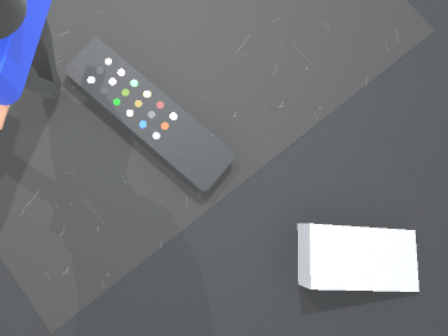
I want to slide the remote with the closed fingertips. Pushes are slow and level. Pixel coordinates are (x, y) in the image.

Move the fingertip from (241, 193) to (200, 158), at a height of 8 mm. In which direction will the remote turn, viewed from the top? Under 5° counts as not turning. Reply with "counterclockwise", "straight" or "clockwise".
straight
